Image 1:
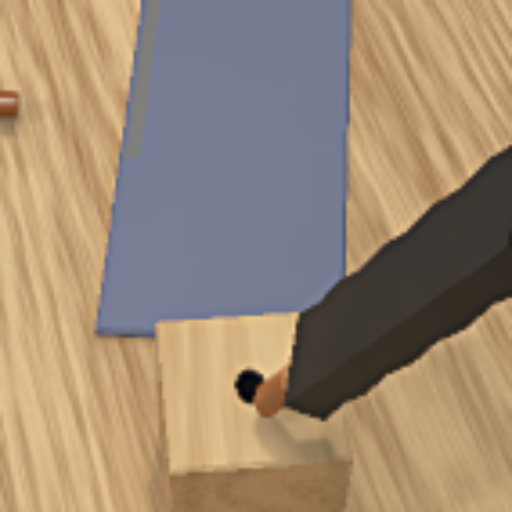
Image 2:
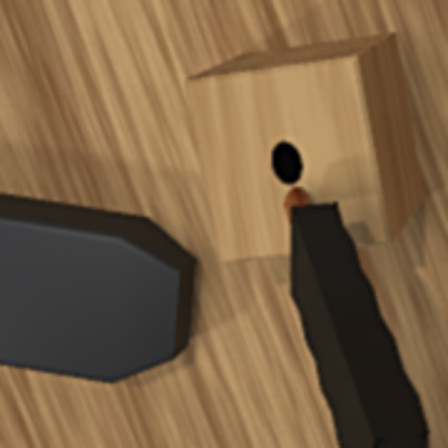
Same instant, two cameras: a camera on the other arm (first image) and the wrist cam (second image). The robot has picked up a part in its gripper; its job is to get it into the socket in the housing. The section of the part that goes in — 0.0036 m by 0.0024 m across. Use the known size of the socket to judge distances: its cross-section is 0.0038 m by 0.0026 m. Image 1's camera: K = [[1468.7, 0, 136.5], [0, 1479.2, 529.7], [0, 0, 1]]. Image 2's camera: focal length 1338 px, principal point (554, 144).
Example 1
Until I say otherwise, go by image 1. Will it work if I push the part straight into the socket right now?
No. Tilt the part's tail end 24.7° left and 14.9° farther from the camera, pivoting on its tip. Twist it 11.8° counterclockwise, as seen from its tail end. Shift the part 1.5 mm left and 3.2 mm farther from the camera. Then guide it straight in.
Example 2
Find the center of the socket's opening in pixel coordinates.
(251, 386)
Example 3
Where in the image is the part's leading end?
(266, 400)
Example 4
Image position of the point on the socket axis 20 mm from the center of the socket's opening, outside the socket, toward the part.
(260, 234)
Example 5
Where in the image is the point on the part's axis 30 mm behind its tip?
(450, 265)
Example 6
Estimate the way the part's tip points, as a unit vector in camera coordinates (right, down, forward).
[-0.37, 0.25, 0.90]
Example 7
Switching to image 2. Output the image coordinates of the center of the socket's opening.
(286, 163)
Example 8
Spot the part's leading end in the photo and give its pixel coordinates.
(296, 203)
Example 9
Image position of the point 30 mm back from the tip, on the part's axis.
(367, 394)
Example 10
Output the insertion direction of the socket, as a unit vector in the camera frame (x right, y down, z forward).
[0.09, -0.21, 0.97]
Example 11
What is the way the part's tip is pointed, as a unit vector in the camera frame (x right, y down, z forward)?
[-0.33, -0.43, 0.84]
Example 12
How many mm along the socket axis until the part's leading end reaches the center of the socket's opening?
2.2 mm
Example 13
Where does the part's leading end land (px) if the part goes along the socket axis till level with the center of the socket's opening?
(303, 197)
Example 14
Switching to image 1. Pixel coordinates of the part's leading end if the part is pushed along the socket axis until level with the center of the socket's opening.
(265, 415)
